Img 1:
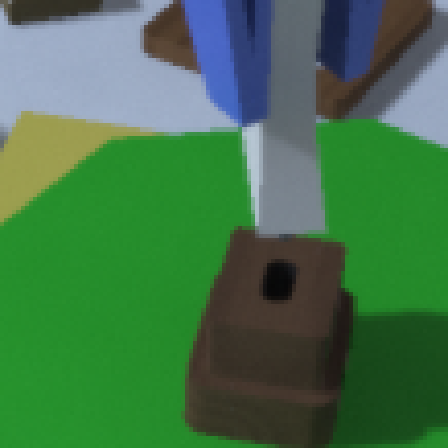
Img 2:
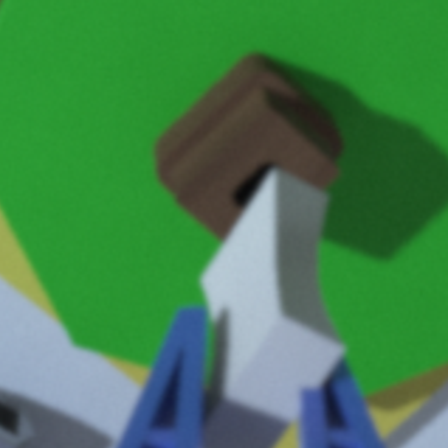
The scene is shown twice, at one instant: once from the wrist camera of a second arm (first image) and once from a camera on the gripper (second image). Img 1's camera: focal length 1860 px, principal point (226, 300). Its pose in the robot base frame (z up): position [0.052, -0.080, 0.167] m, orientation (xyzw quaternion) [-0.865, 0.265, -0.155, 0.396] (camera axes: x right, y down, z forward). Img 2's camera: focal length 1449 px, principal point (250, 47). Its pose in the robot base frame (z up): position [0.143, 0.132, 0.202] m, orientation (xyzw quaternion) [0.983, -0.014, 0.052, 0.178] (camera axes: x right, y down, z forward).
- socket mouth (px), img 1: (278, 280)
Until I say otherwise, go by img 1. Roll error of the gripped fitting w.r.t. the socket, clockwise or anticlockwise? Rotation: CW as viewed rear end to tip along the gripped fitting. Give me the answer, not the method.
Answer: anticlockwise
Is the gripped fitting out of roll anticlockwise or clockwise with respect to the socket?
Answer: anticlockwise
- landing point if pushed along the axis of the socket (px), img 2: (257, 185)
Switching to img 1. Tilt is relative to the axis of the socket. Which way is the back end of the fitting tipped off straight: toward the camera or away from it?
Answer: The back end is tipped toward the camera.
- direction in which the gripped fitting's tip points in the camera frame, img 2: [0.00, -0.35, 0.94]
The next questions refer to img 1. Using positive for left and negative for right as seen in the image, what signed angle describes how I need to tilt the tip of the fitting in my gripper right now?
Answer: 5°
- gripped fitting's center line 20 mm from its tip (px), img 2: (264, 290)
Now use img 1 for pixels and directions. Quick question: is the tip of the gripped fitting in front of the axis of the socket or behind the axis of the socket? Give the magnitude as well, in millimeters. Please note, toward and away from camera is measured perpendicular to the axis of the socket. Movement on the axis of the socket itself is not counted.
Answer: 0.0 mm
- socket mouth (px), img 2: (257, 185)
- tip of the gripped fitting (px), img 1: (283, 231)
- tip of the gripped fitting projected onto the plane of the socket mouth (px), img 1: (278, 280)
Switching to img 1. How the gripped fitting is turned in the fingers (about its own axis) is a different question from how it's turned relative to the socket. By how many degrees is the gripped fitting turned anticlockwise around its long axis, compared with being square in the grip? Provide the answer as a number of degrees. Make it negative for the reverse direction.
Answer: -31
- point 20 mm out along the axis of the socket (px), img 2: (275, 259)
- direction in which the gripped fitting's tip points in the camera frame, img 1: [0.03, 0.73, 0.69]
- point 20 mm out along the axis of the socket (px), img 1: (292, 139)
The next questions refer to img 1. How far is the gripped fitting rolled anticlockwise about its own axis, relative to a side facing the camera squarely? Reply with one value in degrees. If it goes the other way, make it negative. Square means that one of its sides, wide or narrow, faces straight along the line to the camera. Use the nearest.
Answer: +5
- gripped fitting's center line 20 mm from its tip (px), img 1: (282, 89)
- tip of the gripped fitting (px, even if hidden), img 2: (263, 210)
